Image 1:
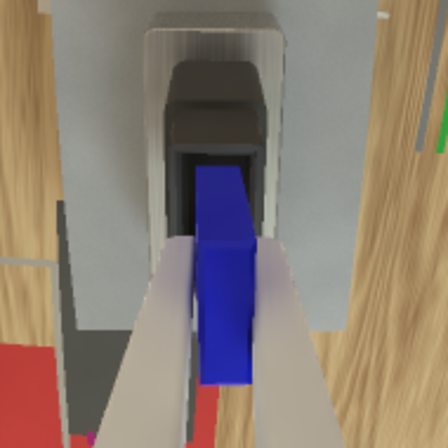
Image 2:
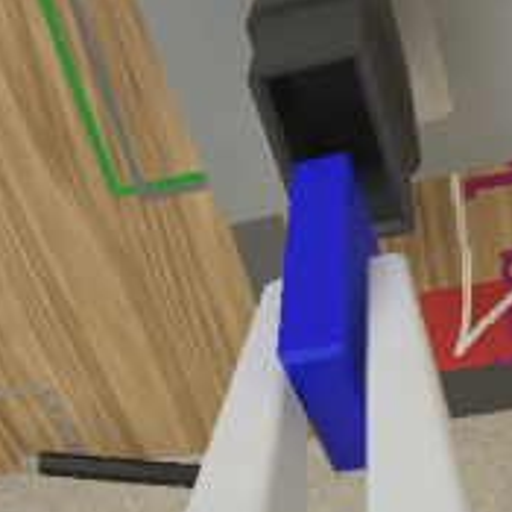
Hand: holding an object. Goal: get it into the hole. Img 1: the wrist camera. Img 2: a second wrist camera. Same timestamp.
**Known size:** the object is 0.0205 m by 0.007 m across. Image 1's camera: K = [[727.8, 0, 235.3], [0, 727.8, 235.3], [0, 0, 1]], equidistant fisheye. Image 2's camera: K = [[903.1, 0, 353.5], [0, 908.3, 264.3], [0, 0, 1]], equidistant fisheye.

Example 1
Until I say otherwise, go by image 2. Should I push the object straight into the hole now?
No. Tilt the object's tail end 6 degrees closer to the camera, pivoting on its tip. Shift the object 4.0 mm closer to the camera. Then guide it straight in.

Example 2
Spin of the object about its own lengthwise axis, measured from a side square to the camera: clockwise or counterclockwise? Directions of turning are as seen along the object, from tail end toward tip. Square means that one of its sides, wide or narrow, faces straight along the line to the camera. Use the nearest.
Counterclockwise
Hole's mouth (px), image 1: [215, 222]
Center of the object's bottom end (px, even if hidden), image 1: [216, 224]
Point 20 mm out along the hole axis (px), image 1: [216, 281]
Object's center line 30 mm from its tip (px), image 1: [225, 309]
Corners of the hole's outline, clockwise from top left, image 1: [181, 155], [251, 156], [246, 283], [182, 283]
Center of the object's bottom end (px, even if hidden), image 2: [342, 217]
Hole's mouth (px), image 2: [335, 156]
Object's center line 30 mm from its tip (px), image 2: [339, 399]
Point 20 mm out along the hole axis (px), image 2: [333, 240]
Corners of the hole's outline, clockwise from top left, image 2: [264, 84], [353, 61], [400, 222], [319, 240]
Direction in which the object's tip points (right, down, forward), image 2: [0.00, -0.67, 0.74]
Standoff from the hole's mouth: 8.9 mm
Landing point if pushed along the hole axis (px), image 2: [342, 181]
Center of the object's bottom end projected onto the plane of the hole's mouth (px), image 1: [216, 201]
